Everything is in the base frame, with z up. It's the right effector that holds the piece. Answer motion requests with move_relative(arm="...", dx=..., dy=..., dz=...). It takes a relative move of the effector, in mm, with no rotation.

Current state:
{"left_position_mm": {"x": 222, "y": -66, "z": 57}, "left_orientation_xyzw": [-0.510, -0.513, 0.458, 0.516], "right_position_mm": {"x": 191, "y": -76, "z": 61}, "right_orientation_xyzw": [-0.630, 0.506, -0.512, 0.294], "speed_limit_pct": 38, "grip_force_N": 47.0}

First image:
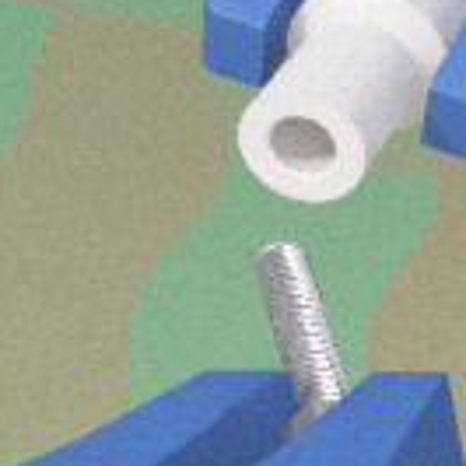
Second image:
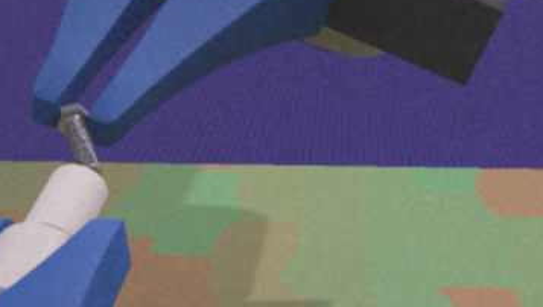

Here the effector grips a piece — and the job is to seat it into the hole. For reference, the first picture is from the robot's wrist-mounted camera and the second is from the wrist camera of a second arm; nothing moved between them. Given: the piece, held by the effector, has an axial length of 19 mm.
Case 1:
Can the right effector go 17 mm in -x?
move_relative(arm="right", dx=-17, dy=0, dz=0)
